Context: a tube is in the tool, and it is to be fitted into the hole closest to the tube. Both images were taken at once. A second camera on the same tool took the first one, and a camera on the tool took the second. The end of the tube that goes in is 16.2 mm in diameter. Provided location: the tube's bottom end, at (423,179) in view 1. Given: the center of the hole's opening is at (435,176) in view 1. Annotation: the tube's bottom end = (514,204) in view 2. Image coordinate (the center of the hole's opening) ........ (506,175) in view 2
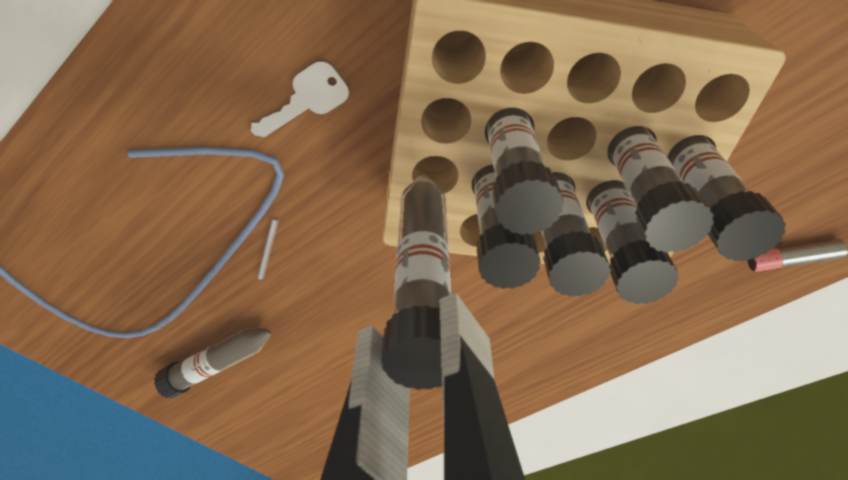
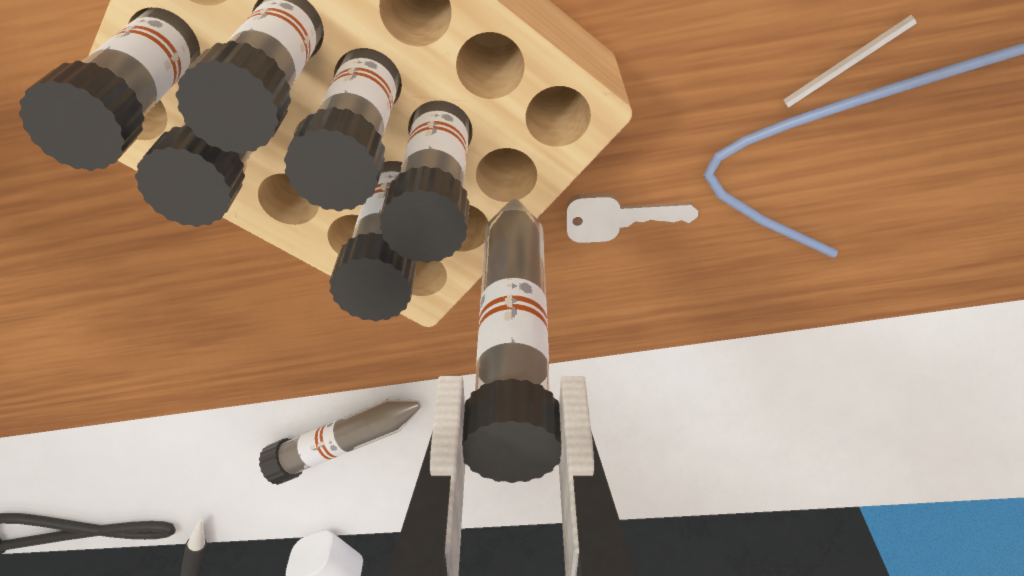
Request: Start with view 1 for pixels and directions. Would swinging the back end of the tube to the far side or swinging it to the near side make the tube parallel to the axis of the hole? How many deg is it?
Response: far side, 1 deg
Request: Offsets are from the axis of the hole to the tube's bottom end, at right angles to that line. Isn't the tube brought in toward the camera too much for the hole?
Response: Yes
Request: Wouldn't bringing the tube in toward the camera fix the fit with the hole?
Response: No
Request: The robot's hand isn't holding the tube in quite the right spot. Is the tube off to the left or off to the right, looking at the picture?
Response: It's off to the left.
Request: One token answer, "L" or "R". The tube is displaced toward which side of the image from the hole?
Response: L
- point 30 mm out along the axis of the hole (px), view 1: (436,222)
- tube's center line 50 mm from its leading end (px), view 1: (422,265)
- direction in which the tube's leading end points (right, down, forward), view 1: [0.00, -0.61, 0.79]
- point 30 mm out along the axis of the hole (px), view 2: (505,233)
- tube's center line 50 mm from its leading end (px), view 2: (513,321)
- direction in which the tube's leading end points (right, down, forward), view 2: [0.01, -0.65, 0.76]
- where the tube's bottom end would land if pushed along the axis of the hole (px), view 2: (514,191)
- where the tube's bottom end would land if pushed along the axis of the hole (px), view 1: (423,168)
